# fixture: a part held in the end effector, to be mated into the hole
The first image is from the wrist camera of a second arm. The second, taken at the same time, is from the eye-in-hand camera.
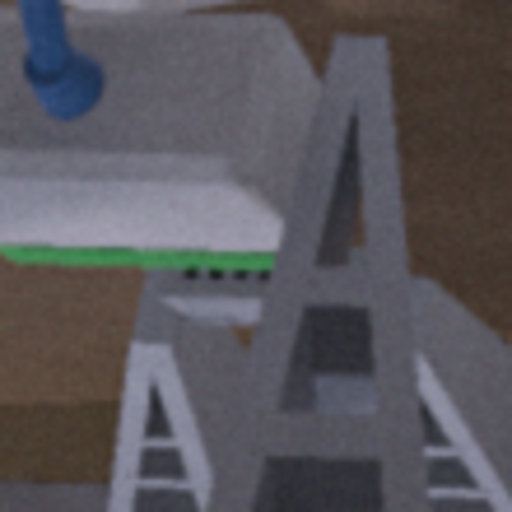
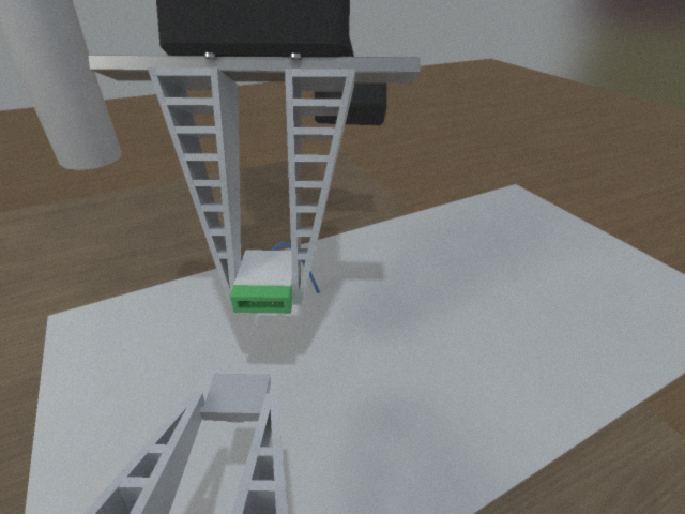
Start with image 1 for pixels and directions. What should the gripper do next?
It's lined up and straight, so guide it straight in.
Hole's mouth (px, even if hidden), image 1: [185, 195]
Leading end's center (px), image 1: [266, 273]
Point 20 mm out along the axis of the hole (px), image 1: [233, 241]
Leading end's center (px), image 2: [243, 377]
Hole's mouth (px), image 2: [260, 305]
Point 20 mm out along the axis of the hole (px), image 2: [252, 341]
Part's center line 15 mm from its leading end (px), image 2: [233, 415]
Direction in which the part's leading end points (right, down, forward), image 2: [0.02, -0.64, 0.77]
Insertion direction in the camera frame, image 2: [0.02, -0.63, 0.77]
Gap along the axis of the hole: 36.9 mm
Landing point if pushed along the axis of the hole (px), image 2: [260, 305]
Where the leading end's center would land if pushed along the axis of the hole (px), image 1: [185, 195]
